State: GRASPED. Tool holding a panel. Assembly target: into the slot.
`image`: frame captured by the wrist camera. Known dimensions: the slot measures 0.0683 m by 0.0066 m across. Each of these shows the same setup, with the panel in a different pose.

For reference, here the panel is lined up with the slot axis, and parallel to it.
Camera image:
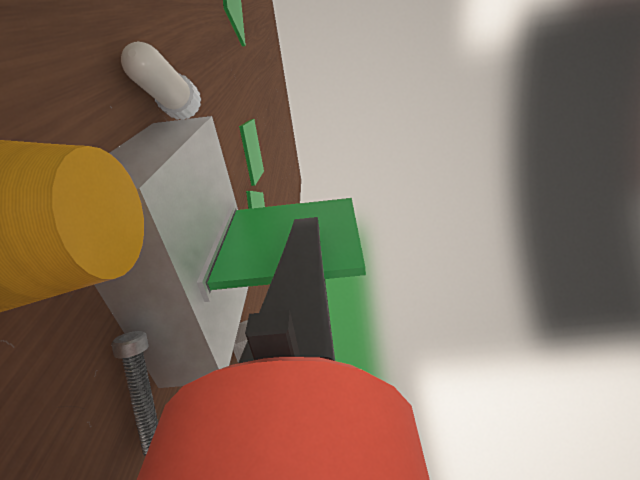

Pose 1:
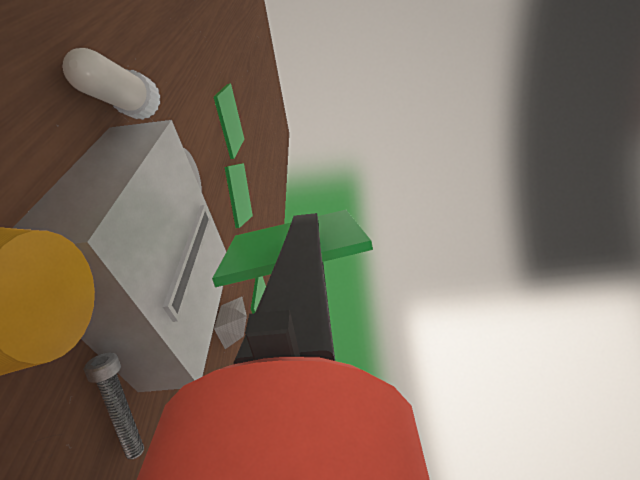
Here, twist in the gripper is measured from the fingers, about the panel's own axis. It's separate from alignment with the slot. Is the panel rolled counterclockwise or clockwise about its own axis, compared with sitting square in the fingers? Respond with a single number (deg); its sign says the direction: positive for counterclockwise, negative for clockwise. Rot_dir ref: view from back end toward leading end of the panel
-16

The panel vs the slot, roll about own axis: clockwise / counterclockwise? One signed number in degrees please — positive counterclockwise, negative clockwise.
-25

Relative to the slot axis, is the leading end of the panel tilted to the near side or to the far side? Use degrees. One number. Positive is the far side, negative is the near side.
-4

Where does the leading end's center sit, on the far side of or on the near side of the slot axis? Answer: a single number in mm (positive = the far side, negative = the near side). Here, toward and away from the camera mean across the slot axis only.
-2.7

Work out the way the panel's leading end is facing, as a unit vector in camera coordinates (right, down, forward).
[-0.97, 0.23, -0.03]

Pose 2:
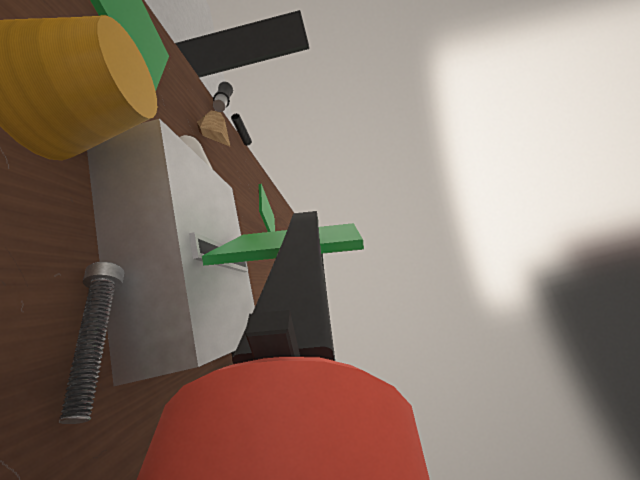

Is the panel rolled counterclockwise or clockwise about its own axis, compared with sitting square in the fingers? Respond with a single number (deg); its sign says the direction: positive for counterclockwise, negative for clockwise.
-25

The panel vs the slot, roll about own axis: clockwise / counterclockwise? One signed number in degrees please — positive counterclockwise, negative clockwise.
+19

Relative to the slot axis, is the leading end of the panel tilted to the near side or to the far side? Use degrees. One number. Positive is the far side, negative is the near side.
+1

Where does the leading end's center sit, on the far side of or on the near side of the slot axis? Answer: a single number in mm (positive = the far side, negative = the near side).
-2.1

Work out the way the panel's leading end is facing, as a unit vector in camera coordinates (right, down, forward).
[-0.99, 0.10, 0.05]

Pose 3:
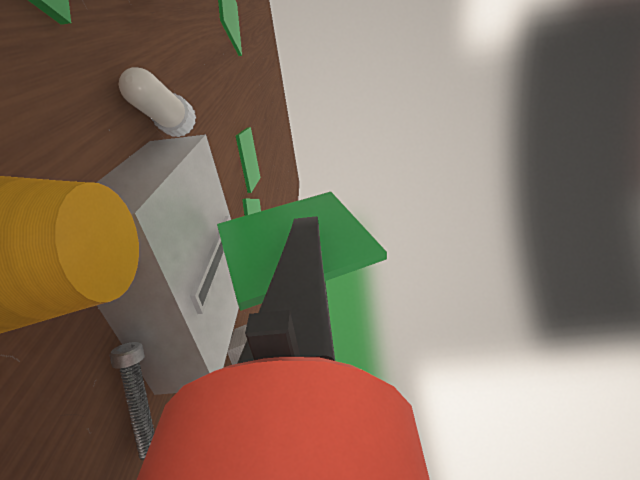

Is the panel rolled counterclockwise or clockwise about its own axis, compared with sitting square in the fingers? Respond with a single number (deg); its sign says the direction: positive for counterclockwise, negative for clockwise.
+3

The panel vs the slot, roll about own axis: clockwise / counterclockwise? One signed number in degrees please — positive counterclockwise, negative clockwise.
+3

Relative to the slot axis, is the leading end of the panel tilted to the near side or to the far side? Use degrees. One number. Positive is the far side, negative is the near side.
-16

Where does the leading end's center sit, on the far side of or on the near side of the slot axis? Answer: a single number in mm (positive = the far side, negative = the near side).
-20.4

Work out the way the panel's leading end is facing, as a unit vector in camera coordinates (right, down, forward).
[-0.93, 0.30, -0.23]

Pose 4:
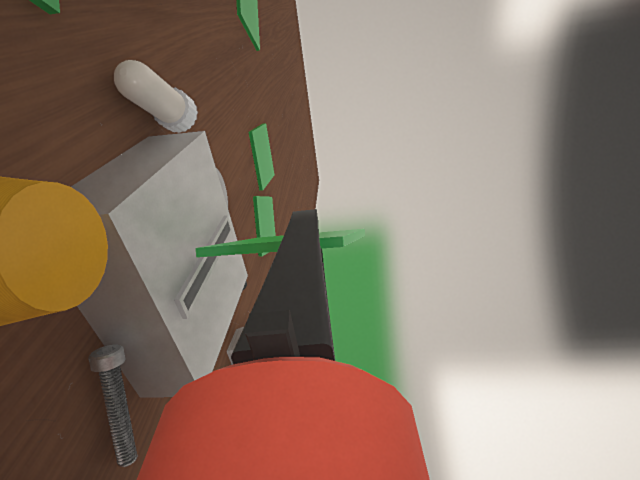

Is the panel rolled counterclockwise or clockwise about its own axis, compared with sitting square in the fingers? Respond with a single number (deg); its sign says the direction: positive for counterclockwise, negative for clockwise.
-29

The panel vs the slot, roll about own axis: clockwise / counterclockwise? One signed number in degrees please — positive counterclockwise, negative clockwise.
-30

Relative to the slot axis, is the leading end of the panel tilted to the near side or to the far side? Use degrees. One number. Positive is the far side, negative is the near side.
+9

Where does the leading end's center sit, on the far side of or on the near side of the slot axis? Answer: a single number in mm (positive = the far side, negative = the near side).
+9.3

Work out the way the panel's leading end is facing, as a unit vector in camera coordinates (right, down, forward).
[-0.96, 0.07, 0.26]

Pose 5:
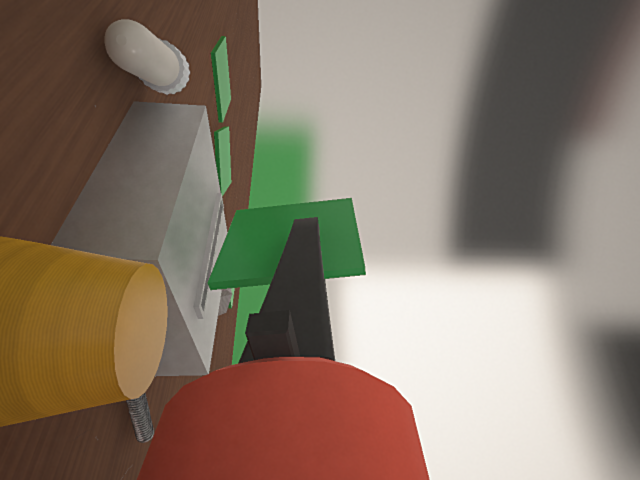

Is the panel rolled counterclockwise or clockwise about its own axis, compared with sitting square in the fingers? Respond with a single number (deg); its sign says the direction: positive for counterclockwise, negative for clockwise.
0

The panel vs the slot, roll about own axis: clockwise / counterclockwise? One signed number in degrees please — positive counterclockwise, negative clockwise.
-17

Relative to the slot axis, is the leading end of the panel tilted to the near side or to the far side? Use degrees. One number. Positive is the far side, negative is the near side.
+9

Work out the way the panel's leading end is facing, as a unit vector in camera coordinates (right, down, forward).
[-0.99, 0.10, 0.05]
